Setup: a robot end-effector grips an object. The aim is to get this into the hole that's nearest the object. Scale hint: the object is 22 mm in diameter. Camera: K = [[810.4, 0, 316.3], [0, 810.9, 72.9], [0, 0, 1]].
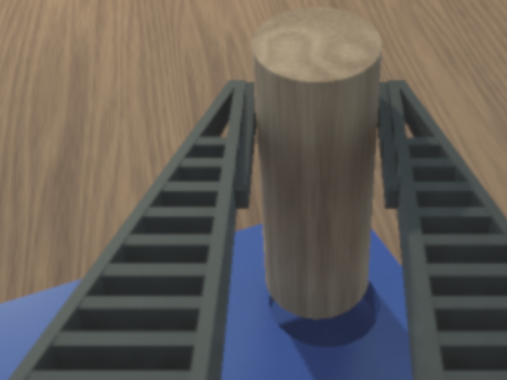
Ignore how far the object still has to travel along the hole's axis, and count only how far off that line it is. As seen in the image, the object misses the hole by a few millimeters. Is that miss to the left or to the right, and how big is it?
To the left, 2.2 mm
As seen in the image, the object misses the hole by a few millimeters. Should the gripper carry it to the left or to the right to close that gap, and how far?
To the right, 2.2 mm
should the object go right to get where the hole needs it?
yes
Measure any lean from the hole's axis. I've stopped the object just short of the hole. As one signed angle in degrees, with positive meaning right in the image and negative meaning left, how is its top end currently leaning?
-4°
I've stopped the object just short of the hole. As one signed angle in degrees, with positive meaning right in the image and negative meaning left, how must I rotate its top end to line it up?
4°
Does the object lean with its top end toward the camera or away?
toward
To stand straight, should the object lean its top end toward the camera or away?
away
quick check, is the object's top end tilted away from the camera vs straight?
no
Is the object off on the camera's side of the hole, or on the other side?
the other side
